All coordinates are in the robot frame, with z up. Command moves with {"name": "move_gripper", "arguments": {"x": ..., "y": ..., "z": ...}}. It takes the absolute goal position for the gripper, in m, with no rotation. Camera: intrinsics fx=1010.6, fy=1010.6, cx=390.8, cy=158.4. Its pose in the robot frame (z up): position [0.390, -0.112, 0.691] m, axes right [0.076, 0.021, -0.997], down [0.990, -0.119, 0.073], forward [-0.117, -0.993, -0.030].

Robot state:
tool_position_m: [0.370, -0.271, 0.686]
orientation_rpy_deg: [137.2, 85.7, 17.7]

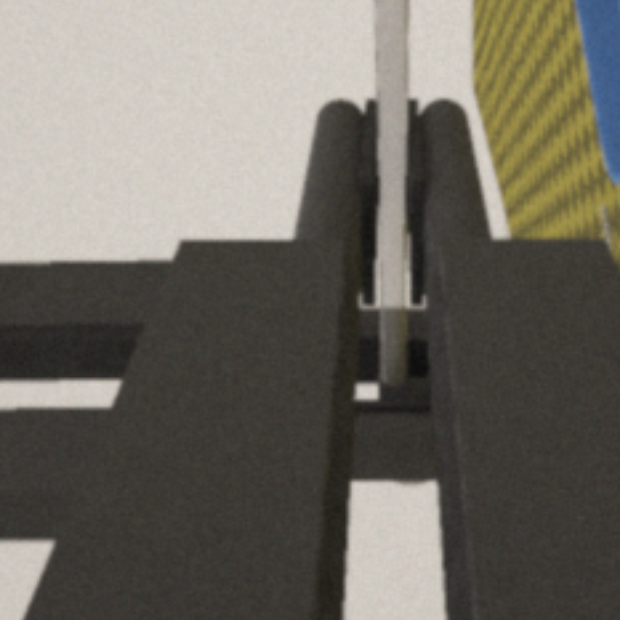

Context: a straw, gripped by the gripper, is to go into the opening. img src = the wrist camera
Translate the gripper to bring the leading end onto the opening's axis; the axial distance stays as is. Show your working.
Now at [0.370, -0.271, 0.686]
Move by [-0.004, -0.003, -0.005]
x: 0.370 - 0.004 = 0.366
y: -0.271 - 0.003 = -0.274
z: 0.686 - 0.005 = 0.681
Answer: {"name": "move_gripper", "arguments": {"x": 0.366, "y": -0.274, "z": 0.681}}
